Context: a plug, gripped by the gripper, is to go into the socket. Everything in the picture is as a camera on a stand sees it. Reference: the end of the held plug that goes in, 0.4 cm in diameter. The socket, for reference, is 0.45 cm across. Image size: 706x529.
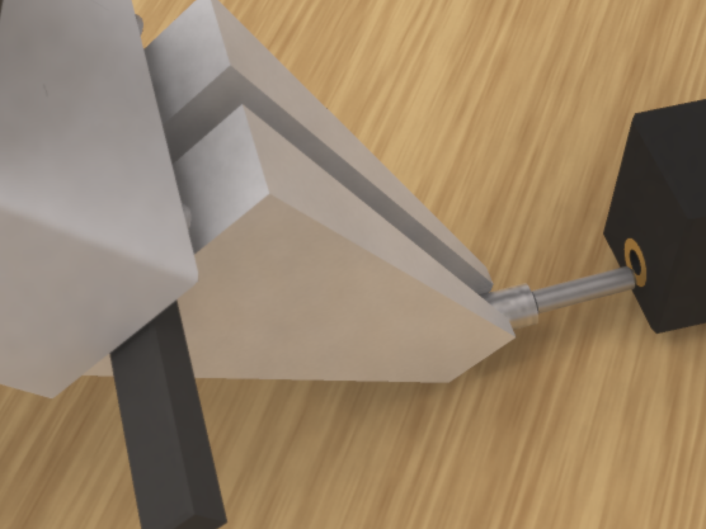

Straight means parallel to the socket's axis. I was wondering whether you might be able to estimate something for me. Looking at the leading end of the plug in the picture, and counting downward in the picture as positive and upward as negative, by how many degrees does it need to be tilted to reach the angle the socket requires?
+2°
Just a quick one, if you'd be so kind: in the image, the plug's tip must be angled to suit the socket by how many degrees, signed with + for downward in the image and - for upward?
+2°
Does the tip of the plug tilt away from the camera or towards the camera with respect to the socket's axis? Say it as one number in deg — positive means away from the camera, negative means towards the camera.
-5
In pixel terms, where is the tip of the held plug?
[633, 276]
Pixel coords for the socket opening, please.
[635, 262]
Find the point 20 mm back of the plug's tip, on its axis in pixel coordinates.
[519, 306]
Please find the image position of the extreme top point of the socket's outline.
[631, 249]
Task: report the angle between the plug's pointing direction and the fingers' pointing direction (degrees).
52°
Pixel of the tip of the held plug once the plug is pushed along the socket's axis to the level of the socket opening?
[640, 275]
